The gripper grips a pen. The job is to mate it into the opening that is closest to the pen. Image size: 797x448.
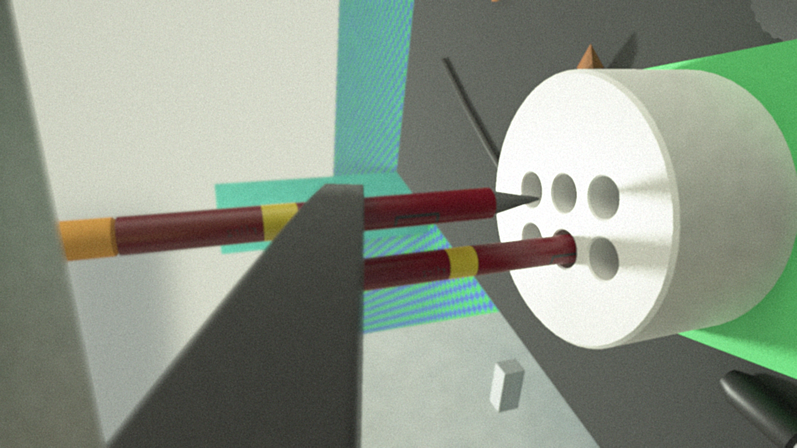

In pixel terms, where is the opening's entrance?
[563, 193]
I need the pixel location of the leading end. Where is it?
[538, 198]
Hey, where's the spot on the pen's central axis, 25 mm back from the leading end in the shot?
[465, 205]
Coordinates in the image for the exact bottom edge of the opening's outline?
[564, 213]
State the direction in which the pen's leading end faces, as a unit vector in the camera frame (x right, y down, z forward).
[0.94, -0.09, 0.33]
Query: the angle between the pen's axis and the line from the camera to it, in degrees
56.1
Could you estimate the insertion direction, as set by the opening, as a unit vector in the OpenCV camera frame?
[0.94, -0.09, 0.33]
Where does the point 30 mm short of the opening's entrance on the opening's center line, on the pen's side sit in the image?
[479, 201]
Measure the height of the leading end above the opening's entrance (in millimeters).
11
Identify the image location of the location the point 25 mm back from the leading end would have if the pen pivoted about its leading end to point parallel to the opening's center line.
[465, 205]
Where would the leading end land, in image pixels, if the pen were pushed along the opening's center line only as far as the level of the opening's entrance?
[569, 195]
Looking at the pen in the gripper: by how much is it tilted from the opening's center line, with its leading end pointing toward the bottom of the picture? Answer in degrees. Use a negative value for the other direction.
0.0
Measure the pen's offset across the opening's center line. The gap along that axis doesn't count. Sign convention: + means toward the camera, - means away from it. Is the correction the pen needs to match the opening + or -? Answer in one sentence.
The correction is -.
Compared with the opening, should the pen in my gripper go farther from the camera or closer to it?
It should go farther from the camera.
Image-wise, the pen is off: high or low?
Low
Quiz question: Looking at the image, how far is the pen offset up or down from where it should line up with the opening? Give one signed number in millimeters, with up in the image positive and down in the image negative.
-1 mm
